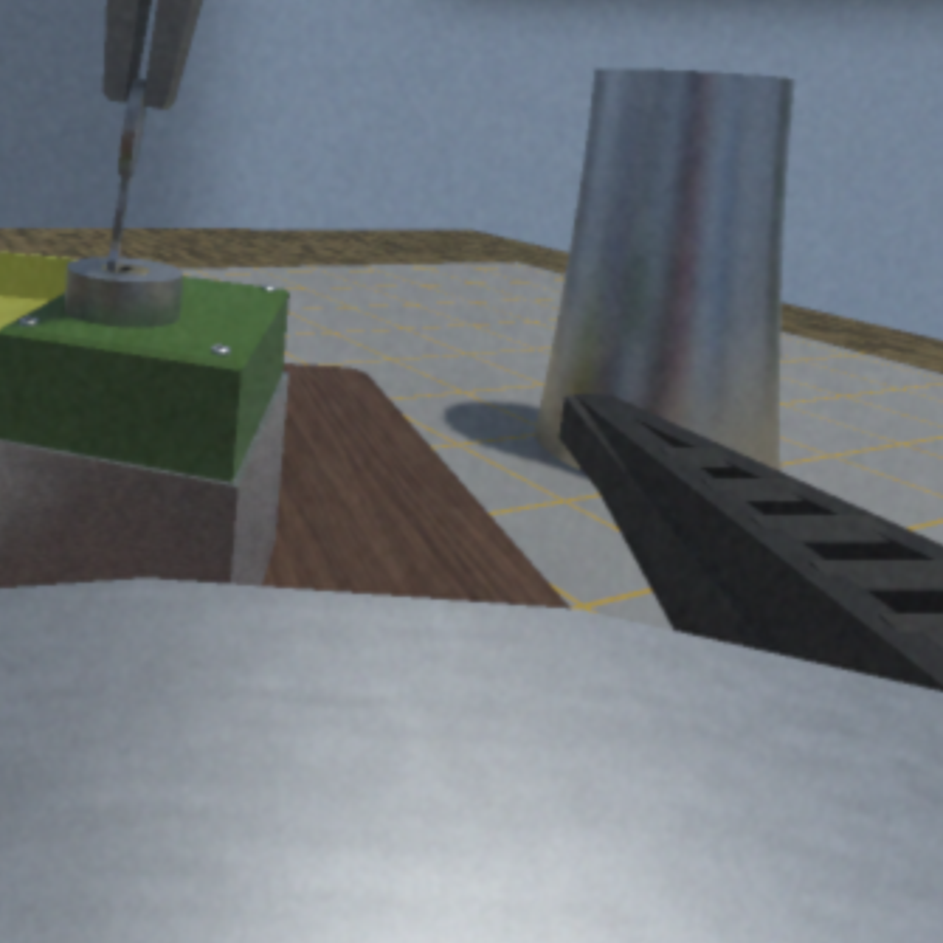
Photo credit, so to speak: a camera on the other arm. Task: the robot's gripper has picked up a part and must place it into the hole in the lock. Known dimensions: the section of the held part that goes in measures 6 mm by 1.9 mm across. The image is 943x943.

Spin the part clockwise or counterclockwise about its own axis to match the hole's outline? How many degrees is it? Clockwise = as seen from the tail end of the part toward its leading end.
Hard to tell from this view: probably between 50 degrees clockwise and 2 degrees counterclockwise. A closer look or another angle would help.
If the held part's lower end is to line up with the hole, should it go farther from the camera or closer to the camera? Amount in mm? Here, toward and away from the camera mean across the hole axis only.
Can't tell exactly from this view: somewhere between 1.0 mm farther and 16.0 mm farther. I'd look again from closer, or from another side.
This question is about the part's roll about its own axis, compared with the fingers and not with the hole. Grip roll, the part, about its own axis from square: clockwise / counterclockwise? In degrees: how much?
Can't tell exactly from this view: probably between 29 degrees clockwise and 23 degrees counterclockwise. A closer look or another angle would help.
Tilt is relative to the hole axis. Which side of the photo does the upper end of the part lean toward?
The right.
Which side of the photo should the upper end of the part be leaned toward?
The left.
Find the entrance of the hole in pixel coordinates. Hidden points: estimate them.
(125, 269)
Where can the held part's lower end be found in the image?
(111, 270)
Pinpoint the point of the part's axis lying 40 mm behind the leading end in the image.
(137, 102)
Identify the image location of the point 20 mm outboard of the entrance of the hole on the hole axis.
(131, 186)
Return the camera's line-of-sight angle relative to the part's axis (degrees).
77 degrees
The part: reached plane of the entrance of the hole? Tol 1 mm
Yes
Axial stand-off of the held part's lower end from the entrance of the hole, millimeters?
0.2 mm
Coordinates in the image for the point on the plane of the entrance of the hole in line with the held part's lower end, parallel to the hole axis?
(111, 271)
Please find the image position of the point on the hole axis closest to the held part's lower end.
(125, 268)
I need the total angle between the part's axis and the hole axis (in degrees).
5 degrees
